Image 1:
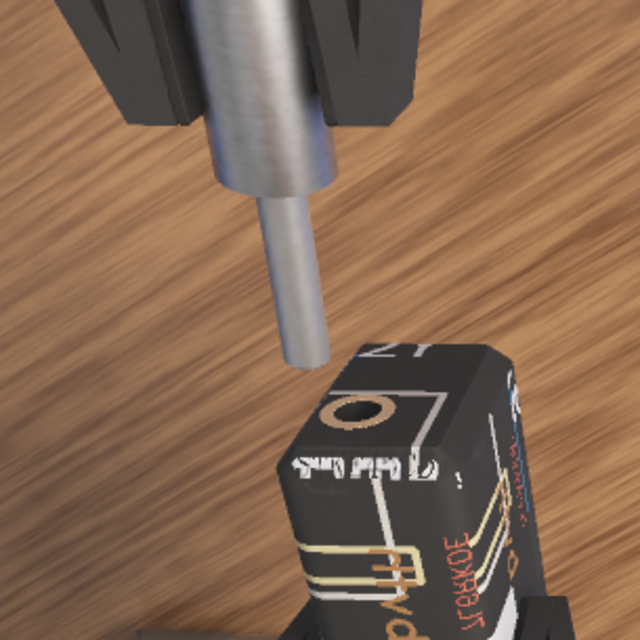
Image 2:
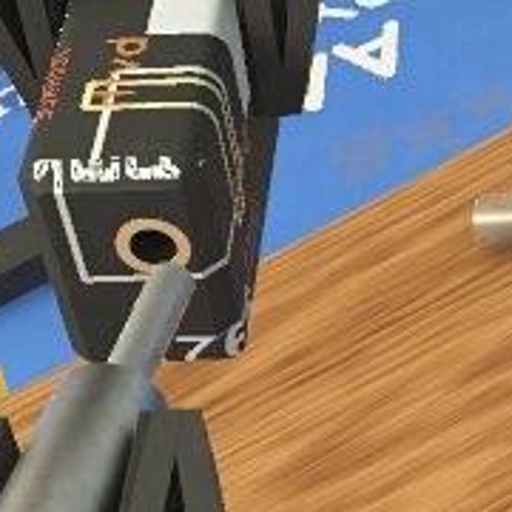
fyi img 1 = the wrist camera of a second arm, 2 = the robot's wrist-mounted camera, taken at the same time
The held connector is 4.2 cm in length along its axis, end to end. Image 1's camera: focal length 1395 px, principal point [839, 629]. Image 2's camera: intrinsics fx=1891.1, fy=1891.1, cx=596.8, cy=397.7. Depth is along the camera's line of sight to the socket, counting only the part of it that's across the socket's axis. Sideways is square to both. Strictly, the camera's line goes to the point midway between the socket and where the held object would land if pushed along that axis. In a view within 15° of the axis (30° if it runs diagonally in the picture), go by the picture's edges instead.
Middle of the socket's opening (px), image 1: [357, 411]
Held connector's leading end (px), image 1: [308, 361]
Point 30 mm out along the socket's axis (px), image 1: [281, 70]
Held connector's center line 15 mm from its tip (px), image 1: [282, 205]
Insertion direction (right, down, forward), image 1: [0.00, 0.81, 0.59]
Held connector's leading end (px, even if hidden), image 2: [174, 276]
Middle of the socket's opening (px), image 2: [153, 246]
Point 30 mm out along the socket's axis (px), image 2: [99, 499]
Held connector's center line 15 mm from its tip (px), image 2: [124, 384]
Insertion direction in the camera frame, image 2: [-0.02, -0.73, 0.69]
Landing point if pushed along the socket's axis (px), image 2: [183, 235]
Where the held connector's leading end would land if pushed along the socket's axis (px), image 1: [321, 417]
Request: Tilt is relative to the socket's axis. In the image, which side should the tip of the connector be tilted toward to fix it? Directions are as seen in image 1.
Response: Right
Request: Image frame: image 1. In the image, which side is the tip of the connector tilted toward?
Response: Left
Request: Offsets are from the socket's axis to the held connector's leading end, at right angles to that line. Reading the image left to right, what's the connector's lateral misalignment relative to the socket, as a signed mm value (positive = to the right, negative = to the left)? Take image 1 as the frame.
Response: -3.2 mm
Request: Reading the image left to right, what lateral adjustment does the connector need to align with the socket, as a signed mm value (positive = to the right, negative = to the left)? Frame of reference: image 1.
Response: +3.2 mm
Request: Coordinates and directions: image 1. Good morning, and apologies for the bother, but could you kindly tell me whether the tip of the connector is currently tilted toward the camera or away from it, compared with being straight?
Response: Away
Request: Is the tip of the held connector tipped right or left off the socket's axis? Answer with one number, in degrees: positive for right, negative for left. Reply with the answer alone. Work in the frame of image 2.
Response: 9
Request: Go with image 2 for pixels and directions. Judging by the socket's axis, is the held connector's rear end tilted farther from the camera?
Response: No
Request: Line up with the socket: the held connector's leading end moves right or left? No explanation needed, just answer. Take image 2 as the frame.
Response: Left
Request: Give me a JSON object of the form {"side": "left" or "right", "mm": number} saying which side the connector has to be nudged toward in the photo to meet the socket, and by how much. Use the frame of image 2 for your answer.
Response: {"side": "left", "mm": 2.4}
